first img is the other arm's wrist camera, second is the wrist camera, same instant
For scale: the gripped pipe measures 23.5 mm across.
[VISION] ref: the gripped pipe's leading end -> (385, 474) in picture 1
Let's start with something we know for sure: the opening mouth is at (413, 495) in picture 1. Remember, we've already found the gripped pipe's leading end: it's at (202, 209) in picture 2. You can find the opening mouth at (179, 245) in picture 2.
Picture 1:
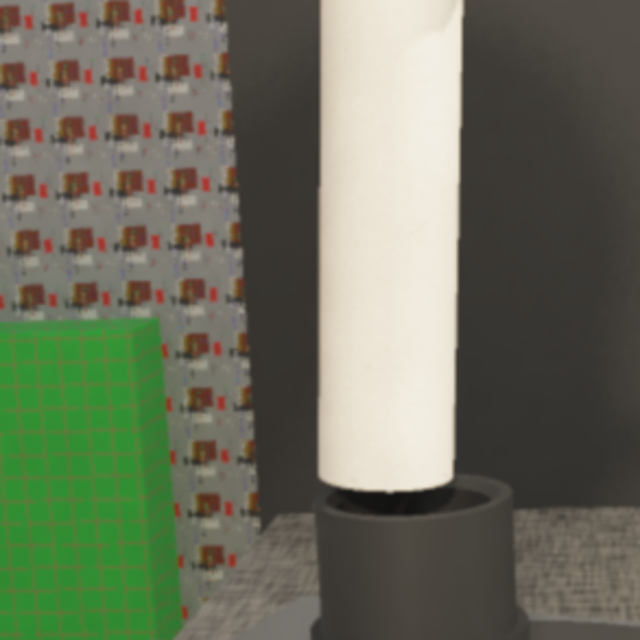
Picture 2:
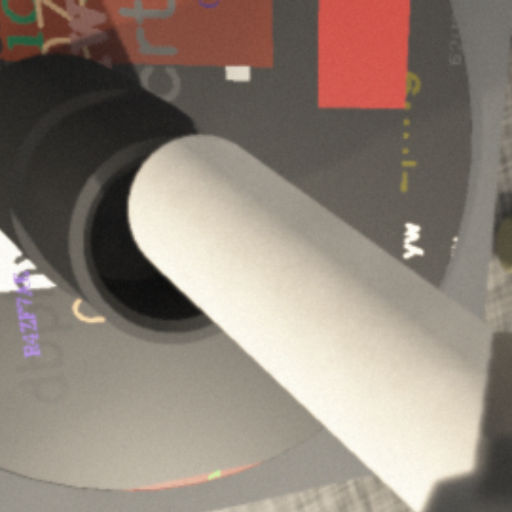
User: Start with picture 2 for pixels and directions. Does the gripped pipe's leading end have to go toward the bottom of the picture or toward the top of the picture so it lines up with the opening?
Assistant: down
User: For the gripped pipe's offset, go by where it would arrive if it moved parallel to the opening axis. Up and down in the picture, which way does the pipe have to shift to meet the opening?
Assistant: Down
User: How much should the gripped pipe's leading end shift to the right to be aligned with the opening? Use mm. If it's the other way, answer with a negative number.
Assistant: -4.2
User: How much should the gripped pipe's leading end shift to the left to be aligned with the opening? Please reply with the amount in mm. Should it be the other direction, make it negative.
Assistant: +4.2
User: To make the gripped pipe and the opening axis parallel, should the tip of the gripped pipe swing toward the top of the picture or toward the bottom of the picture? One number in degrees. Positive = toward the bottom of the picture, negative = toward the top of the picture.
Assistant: +4
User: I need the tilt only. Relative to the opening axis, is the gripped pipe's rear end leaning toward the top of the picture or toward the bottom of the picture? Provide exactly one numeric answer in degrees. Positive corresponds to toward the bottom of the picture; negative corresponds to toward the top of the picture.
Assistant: +4
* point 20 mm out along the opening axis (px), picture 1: (407, 381)
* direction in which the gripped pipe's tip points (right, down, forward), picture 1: [-0.02, 0.99, 0.17]
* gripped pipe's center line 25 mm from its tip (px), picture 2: (274, 269)
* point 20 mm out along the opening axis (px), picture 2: (231, 285)
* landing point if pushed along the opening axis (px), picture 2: (195, 204)
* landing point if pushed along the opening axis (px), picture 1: (386, 489)
